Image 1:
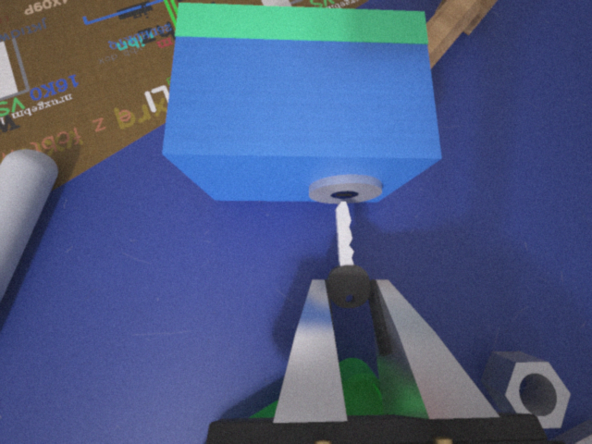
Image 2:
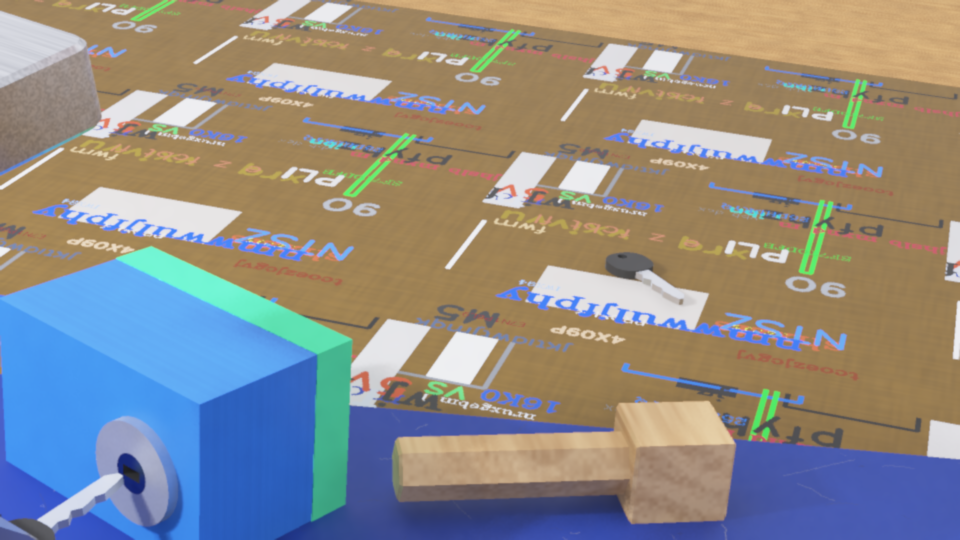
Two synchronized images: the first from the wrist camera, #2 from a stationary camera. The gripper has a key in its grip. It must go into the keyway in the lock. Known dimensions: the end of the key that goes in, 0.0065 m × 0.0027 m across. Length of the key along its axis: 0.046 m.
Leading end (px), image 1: (342, 202)
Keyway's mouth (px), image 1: (344, 194)
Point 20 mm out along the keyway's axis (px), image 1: (346, 239)
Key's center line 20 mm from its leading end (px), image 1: (345, 246)
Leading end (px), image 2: (120, 478)
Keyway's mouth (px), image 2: (131, 473)
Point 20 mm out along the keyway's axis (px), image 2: (74, 499)
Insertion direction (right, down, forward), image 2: [0.65, -0.27, 0.71]
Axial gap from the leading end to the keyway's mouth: 3.2 mm
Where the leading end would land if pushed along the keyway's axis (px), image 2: (129, 474)
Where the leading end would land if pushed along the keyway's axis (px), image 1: (342, 195)
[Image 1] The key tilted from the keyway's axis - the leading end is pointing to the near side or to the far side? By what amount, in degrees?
9 deg to the near side
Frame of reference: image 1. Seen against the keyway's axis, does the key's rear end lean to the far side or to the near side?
Far side
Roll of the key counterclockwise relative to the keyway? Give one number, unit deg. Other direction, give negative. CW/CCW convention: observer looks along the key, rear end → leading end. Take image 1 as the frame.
0
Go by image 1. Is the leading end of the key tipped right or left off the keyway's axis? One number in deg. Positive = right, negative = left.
-2
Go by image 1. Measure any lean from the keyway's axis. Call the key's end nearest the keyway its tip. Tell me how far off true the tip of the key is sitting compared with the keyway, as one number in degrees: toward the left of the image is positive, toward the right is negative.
2°
